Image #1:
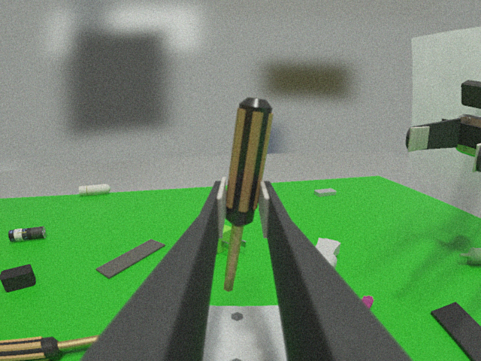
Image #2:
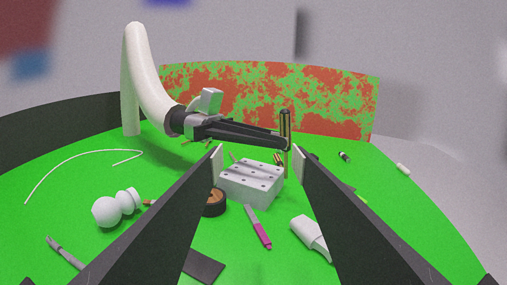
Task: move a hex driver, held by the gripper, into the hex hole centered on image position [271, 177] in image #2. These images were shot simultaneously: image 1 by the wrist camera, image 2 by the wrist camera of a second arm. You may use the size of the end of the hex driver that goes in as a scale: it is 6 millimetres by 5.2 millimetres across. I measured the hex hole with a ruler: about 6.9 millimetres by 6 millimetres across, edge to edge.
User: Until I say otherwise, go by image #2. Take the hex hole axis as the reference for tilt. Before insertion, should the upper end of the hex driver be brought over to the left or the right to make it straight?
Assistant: right

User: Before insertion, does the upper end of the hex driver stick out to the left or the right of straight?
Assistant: left

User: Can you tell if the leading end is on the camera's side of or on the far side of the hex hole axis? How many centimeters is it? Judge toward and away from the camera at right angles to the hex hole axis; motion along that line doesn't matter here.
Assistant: 0.06 cm to the camera's side

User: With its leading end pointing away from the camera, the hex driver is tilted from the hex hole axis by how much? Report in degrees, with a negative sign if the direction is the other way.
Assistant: +6.0

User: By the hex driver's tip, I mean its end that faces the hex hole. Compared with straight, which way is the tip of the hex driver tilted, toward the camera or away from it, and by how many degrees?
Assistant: Away from the camera, 6.0°

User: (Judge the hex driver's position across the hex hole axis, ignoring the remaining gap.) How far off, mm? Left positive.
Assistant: -21.0 mm

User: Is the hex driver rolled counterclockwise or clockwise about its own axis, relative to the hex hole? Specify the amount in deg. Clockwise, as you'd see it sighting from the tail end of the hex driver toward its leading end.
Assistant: Unclear from this view: probably between 20.0° clockwise and 8.0° counterclockwise. I'd look again from closer, or from another side.

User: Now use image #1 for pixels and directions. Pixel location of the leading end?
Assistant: (228, 288)

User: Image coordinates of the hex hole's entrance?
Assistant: (237, 316)

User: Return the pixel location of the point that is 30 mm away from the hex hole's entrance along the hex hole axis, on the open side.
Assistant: (236, 268)

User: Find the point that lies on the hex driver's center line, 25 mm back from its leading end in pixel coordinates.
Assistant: (233, 253)

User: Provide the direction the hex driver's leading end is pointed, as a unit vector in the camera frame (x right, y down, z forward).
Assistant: [-0.14, 0.93, 0.35]

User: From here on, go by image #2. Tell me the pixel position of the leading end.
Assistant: (285, 178)

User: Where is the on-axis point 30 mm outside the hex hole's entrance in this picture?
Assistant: (273, 158)

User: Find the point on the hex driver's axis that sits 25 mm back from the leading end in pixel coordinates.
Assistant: (285, 162)

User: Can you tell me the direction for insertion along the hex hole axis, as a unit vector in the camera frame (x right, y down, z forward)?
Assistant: [-0.07, 0.95, 0.32]

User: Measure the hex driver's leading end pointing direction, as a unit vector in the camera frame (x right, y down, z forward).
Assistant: [0.08, 0.92, 0.39]

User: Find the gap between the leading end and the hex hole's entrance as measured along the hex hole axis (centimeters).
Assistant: 0.19

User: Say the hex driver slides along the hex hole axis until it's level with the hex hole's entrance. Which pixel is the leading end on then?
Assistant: (285, 179)

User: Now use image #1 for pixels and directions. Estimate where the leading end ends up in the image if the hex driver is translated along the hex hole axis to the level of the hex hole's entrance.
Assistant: (228, 291)
